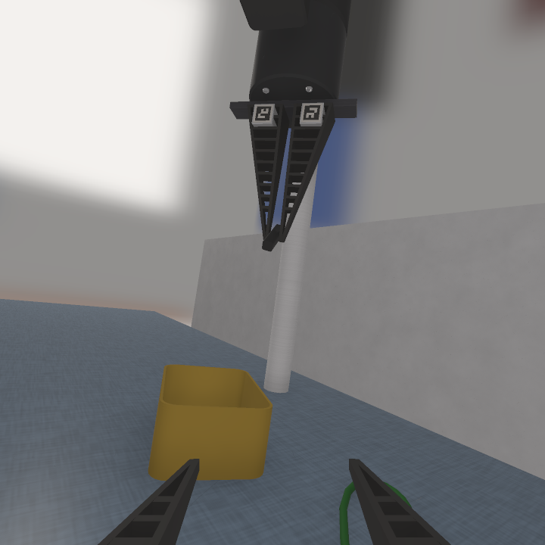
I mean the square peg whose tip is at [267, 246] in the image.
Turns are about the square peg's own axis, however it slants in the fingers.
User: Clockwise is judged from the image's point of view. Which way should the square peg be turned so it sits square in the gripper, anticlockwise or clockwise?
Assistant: Anticlockwise
